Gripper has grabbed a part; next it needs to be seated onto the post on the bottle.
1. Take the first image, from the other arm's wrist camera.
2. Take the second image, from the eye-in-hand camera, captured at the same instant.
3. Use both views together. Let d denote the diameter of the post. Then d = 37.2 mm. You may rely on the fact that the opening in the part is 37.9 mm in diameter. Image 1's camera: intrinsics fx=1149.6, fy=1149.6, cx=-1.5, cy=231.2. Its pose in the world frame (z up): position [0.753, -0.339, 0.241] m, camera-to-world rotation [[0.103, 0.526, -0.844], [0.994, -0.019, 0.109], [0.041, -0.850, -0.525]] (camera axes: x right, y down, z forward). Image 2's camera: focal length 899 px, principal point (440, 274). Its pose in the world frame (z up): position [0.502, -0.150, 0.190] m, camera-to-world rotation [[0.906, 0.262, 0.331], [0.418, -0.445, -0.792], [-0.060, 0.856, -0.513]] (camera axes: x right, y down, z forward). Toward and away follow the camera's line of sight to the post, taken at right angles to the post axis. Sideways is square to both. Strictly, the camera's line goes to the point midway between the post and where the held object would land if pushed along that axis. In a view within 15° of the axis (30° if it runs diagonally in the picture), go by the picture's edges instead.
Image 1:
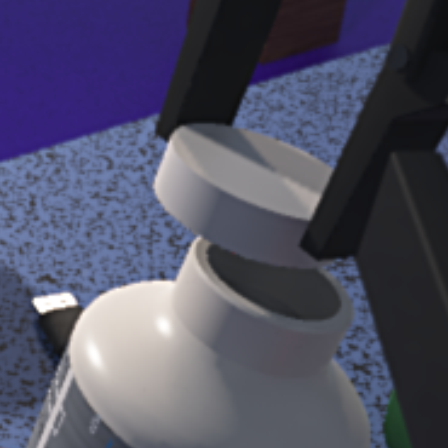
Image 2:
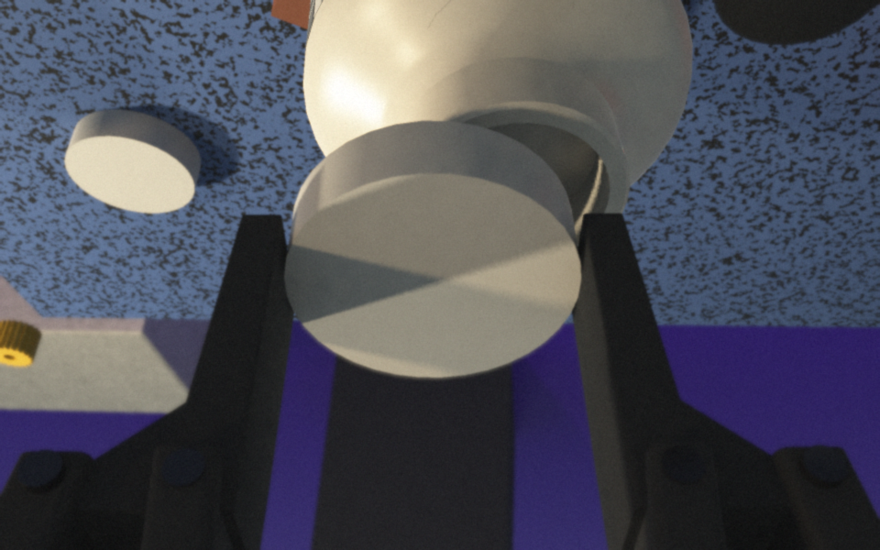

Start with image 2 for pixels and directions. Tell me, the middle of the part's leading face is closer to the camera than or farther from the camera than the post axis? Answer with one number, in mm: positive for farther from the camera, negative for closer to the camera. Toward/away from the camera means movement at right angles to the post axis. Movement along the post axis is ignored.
-1.5

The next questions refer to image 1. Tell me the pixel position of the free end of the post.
(273, 277)

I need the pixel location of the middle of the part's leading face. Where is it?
(246, 215)

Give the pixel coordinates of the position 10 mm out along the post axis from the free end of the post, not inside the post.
(292, 238)

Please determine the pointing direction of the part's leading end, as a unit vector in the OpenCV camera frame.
[-0.27, 0.85, 0.46]

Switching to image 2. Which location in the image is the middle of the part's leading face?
(432, 232)

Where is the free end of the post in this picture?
(514, 200)

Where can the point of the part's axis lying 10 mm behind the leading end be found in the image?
(433, 279)

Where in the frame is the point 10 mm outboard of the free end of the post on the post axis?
(521, 244)

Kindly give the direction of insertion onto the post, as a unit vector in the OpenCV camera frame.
[-0.04, -0.72, 0.69]

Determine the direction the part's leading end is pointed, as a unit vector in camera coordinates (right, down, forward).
[-0.01, -0.72, 0.69]

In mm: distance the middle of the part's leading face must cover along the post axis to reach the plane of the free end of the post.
7.0 mm

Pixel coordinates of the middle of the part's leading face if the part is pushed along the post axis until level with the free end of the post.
(431, 202)

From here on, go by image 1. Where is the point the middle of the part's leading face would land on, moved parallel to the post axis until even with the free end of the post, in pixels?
(234, 242)
